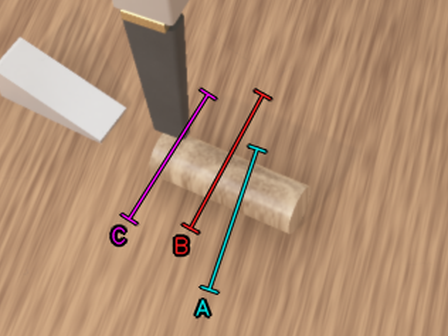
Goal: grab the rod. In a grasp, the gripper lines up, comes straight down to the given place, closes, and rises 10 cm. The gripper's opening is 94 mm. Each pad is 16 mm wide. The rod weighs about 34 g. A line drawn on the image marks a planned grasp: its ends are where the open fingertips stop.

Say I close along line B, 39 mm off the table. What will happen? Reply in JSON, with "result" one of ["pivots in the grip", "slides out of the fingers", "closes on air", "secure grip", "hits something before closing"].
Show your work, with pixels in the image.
Open fingertips: (190, 228) and (262, 94)
Way in: clear.
Between the pads: nothing. They close 10 mm short of it.
Answer: {"result": "closes on air"}
